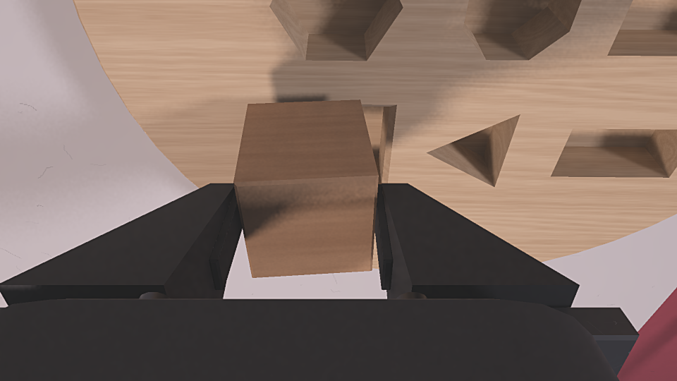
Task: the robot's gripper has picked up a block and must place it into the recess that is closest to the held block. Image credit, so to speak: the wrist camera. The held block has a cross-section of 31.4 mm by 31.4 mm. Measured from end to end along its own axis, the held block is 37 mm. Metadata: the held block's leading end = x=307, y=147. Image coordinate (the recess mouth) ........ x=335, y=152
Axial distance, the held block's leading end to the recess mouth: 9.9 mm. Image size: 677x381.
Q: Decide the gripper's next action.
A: Swing the block's rear end 4° left and 5° to the far side, pivoting on its leading end. Shift the block 9.1 mm right and 9.2 mm to the far side. Then push it straight in.

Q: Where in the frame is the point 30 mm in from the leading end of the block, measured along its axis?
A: x=309, y=213

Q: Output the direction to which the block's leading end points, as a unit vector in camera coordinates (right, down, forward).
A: [-0.07, -0.63, 0.78]

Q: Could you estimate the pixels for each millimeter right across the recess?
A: 3.0

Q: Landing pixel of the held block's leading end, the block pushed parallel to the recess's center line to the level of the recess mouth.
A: x=308, y=128
